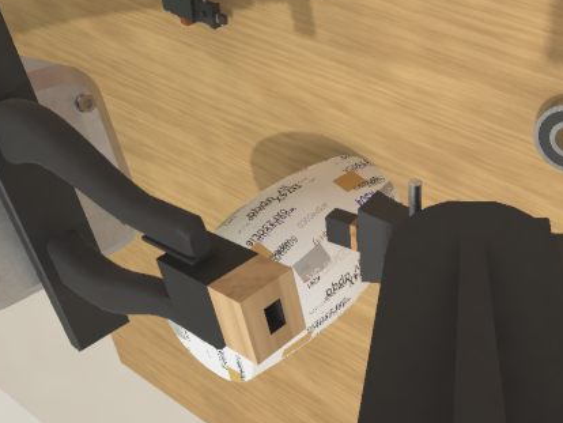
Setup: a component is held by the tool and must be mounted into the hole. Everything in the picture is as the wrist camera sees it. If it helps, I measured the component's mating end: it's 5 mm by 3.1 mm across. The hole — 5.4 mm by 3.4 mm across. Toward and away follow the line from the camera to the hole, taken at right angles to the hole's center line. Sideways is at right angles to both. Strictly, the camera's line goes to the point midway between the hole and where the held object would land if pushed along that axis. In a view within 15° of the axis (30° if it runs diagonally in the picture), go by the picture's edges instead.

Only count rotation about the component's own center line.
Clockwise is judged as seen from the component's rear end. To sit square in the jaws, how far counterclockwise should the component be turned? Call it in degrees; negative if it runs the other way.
6
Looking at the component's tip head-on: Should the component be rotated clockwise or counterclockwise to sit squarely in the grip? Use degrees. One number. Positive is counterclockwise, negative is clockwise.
-6
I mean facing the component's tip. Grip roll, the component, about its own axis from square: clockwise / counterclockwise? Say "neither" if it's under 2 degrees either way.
counterclockwise
